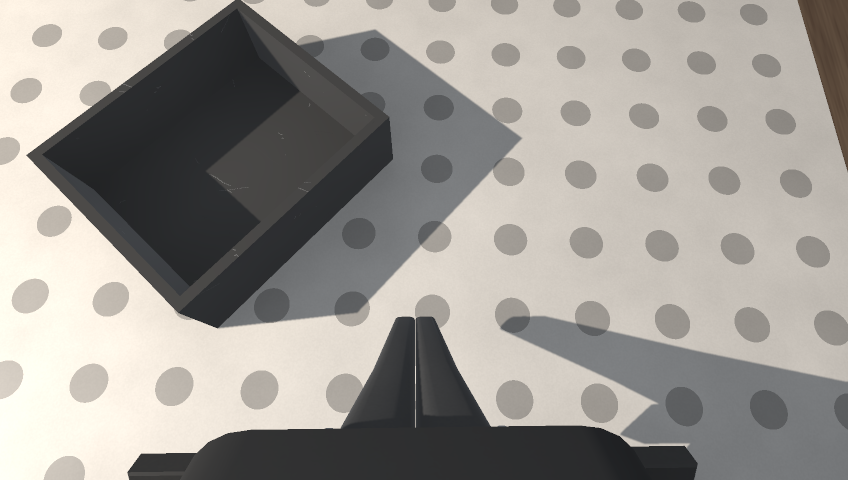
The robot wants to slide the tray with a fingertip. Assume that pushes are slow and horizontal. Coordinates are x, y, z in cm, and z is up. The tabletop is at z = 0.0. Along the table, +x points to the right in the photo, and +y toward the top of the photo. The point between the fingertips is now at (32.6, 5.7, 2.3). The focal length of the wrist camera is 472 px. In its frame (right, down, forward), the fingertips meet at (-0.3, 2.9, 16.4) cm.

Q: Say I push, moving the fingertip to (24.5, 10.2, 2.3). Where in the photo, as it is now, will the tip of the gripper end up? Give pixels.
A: (201, 204)

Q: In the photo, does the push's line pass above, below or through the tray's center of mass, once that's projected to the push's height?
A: Below it

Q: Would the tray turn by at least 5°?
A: Yes
